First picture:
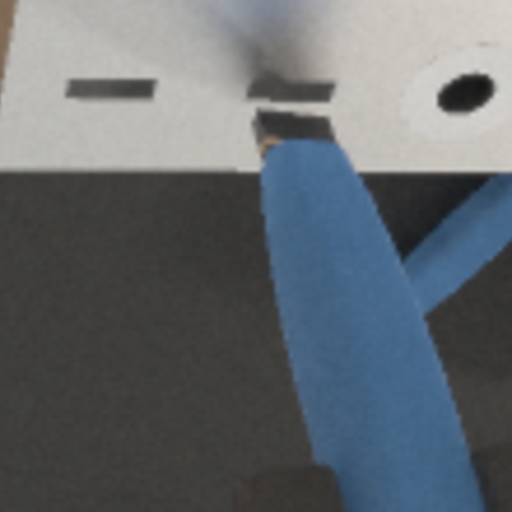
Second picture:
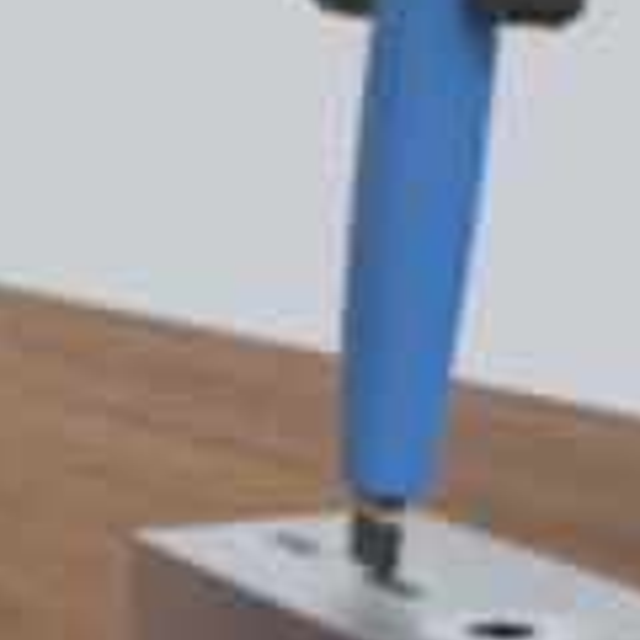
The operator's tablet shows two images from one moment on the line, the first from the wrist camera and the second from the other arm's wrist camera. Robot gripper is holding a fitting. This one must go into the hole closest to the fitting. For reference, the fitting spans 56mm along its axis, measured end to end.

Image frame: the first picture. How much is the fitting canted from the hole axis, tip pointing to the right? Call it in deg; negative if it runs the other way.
-3
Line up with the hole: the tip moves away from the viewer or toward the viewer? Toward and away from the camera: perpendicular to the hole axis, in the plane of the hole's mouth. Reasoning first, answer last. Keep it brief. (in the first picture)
The first picture: tip at (289, 118), hole at (290, 91)
The second picture: tip at (371, 566), hole at (391, 584)
Let g be the gap along the axis, d the offset away from the first picture's camera, and s the offset to the right in the first picture
s ≈ -0.6 mm
In the first picture it looks 2.0 mm out along the axis: 0.75 g + 0.66 d = 2.0
In the second picture it looks 1.2 mm out along the axis: 0.97 g - 0.18 d - 0.13 s = 1.2
Solving: g = 1.4 mm, d = 1.4 mm
Answer: toward
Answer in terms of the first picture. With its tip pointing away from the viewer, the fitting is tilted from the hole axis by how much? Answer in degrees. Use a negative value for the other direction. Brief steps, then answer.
If it were straight, the fitting would be seen about 49° from end-on
It's seen about 43° from end-on
Its tail end leans 49 - 43 = 6° toward the viewer, so its tip points away from the viewer
Answer: 6
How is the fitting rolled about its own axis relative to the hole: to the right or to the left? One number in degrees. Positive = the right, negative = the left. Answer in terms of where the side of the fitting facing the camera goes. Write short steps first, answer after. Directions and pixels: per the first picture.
Across its tip, its midline runs from (253, 114) to (325, 123)
Matched to the hole, that would run from (251, 118) to (327, 119)
So it's rolled about 8° to the right
Answer: 8
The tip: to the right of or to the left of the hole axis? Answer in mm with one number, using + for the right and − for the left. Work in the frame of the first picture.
-0.6
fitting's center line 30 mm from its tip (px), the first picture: (375, 400)
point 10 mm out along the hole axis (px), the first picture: (313, 187)
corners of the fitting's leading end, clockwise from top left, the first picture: (256, 107), (328, 116), (322, 129), (250, 120)
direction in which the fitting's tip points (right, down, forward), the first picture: [-0.09, -0.80, 0.59]
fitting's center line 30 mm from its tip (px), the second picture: (422, 127)
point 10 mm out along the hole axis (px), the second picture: (393, 441)
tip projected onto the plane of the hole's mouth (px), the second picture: (371, 586)
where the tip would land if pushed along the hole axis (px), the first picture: (286, 105)
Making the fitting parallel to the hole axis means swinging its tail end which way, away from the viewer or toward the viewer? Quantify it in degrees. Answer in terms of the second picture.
toward, 3°
